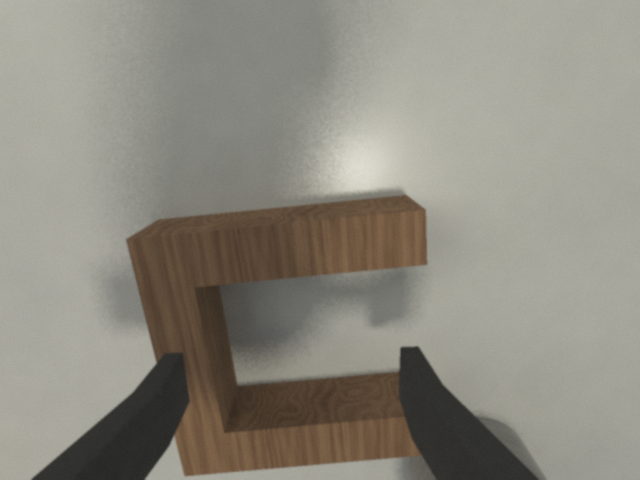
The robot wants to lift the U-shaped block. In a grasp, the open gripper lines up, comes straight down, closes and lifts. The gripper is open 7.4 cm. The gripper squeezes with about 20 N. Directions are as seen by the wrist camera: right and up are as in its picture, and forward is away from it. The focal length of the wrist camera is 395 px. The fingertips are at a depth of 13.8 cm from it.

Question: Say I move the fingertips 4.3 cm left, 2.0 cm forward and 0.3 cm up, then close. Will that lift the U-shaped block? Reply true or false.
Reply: true

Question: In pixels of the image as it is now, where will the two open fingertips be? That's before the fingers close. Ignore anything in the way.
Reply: (95, 354) and (281, 349)

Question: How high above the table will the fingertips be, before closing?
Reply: 2.5 cm
